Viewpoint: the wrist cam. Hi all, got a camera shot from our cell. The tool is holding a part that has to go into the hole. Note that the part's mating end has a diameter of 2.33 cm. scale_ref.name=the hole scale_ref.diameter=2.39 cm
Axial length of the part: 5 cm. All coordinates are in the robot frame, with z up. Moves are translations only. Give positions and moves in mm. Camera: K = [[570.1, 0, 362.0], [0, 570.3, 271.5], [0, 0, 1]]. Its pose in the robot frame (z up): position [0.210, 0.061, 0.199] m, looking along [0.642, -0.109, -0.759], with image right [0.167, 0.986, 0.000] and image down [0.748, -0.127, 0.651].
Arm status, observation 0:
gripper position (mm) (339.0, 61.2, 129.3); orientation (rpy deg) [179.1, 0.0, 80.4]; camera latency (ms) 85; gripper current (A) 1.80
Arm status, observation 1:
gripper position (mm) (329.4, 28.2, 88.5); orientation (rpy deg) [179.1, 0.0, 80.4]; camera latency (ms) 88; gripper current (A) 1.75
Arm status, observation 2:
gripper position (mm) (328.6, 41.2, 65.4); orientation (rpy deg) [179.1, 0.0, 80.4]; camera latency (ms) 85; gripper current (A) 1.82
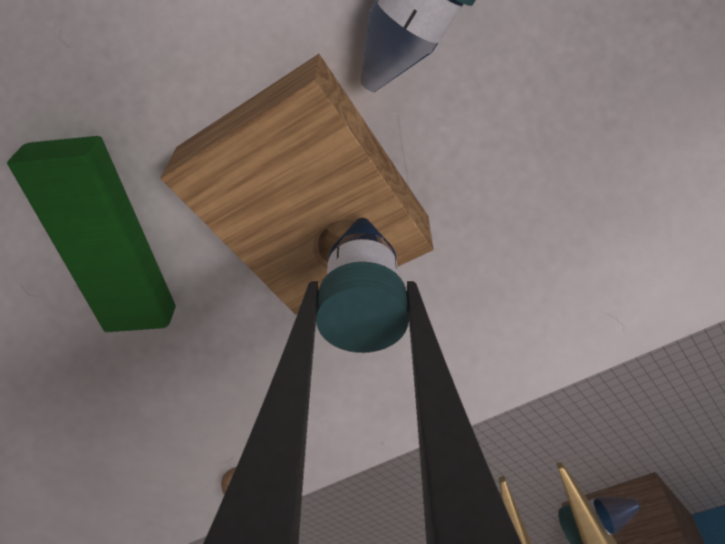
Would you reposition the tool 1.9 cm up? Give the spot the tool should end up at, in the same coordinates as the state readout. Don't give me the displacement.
(328.6, 41.2, 84.4)
